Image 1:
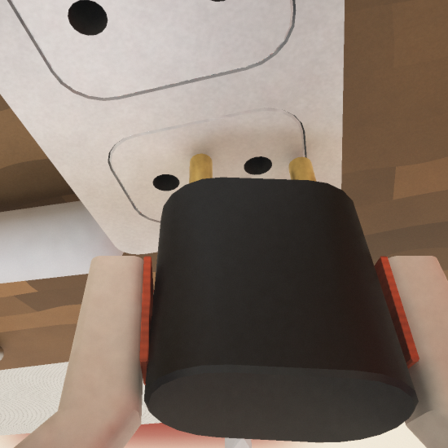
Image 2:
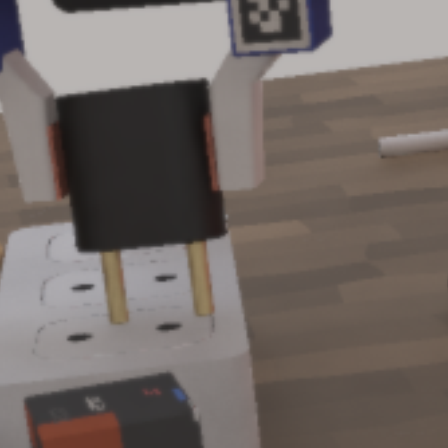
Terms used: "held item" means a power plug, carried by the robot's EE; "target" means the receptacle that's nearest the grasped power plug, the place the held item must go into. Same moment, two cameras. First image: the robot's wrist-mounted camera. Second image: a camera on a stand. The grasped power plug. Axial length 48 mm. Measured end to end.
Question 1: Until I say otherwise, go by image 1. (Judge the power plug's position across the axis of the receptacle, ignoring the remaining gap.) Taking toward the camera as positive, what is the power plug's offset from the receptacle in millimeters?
4 mm
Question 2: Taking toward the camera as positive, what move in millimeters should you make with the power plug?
-4 mm
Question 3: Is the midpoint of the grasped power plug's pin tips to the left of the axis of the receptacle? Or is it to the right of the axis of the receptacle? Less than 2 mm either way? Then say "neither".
right
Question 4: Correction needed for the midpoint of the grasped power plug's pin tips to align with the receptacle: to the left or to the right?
left
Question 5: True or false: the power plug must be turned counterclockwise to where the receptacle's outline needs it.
True
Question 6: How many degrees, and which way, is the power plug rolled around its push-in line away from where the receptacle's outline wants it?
16° clockwise.
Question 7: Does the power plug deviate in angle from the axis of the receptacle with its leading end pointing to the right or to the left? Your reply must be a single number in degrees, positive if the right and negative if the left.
+1
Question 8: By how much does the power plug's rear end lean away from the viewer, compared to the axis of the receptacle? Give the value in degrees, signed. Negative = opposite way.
-11
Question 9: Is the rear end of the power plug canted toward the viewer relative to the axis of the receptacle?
yes
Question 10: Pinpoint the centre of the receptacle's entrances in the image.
(211, 174)
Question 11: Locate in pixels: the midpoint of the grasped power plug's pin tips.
(250, 162)
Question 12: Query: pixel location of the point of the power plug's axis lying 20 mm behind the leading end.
(258, 239)
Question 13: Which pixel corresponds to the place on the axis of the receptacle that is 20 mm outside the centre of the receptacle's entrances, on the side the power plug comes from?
(217, 261)
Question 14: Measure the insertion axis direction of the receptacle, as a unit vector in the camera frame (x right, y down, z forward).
[-0.01, -0.82, 0.57]
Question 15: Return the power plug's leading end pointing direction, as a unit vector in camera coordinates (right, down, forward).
[0.05, -0.70, 0.71]
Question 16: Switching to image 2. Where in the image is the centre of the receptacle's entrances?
(124, 332)
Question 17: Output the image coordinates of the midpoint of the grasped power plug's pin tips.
(162, 319)
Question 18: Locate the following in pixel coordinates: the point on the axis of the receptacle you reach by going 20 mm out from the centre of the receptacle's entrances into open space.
(111, 239)
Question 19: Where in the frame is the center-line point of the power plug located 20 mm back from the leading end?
(149, 224)
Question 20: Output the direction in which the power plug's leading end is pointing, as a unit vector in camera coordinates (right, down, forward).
[0.11, 0.96, 0.25]
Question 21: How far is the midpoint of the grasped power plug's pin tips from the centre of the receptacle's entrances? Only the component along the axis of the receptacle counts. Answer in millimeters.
1 mm
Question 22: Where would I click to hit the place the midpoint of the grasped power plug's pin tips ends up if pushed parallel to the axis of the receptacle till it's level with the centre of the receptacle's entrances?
(162, 324)
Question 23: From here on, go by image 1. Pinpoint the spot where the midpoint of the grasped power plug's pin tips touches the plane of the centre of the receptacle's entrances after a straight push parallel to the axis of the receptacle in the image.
(249, 158)
